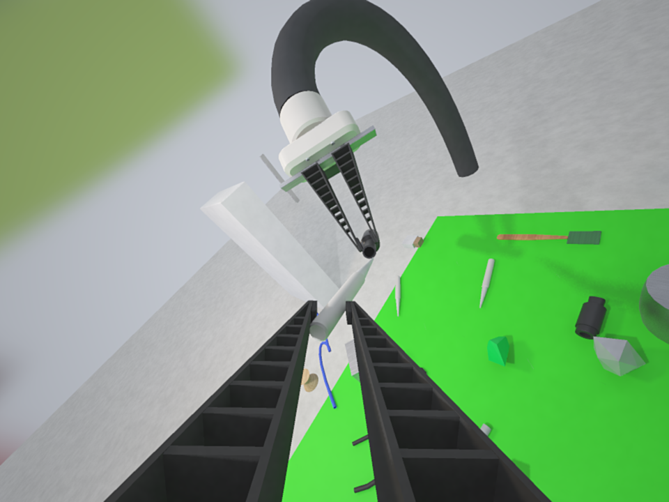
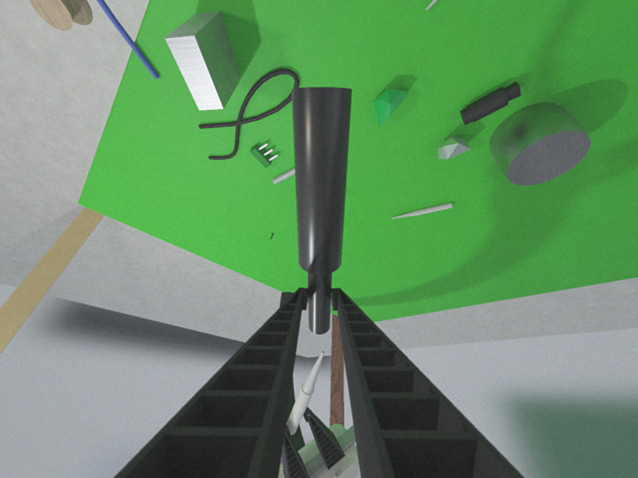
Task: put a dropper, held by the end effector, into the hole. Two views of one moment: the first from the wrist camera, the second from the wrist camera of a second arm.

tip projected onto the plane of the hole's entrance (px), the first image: [373, 252]
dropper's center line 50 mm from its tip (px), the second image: [306, 391]
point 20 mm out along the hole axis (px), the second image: [319, 346]
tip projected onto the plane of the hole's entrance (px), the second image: [323, 322]

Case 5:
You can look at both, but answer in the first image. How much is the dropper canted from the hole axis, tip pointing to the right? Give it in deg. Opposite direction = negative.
13

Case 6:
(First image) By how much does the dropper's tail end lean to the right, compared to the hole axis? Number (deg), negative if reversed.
-13
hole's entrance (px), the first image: [369, 252]

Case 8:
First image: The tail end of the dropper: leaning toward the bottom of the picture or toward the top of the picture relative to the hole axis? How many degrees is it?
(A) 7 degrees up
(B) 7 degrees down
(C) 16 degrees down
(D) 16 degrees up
B

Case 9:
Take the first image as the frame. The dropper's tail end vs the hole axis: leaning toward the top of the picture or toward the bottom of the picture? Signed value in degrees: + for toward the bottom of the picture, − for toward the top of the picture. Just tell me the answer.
7
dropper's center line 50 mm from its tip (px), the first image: [356, 280]

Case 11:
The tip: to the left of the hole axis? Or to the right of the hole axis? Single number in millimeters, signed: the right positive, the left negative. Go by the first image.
3.7
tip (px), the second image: [323, 352]
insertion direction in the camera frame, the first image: [0.16, -0.18, 0.97]
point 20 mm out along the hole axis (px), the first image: [368, 255]
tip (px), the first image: [372, 258]
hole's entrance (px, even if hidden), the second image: [319, 325]
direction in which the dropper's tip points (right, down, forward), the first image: [0.38, -0.29, 0.88]
